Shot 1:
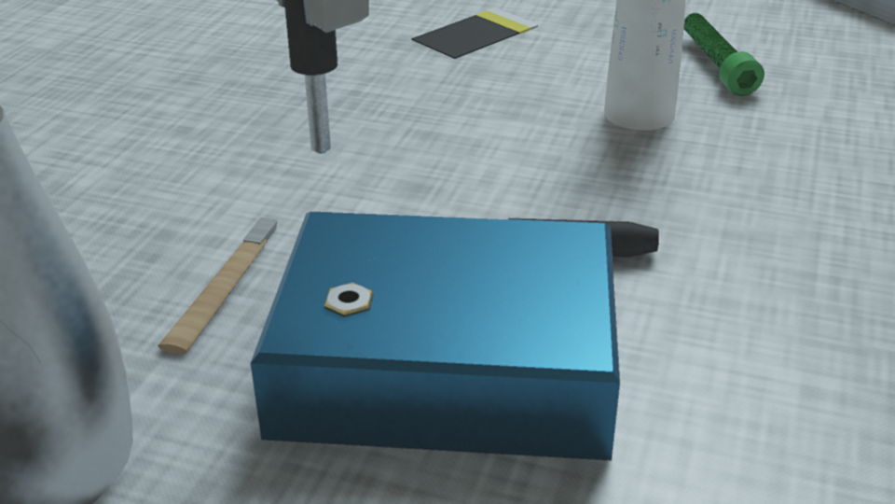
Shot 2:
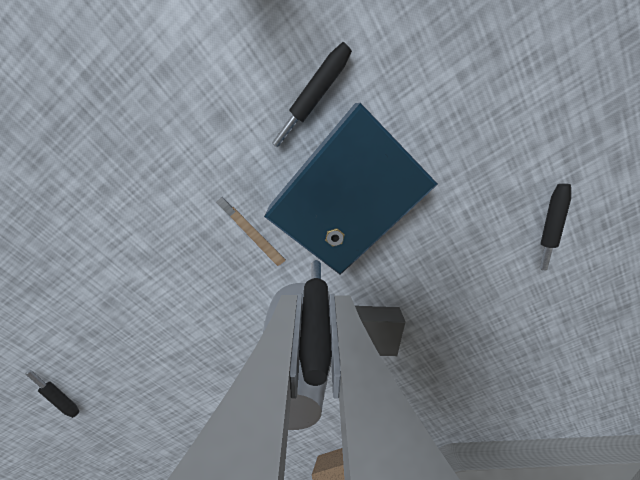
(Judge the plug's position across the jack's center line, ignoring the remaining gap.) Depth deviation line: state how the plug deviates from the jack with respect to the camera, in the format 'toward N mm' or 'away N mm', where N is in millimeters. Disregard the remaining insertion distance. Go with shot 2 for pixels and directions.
toward 2.4 mm
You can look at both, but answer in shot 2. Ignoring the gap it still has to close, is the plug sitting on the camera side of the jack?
Yes
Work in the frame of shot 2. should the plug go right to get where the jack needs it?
yes
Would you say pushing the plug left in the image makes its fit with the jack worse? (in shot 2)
Yes
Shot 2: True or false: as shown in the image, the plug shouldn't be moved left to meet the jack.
True
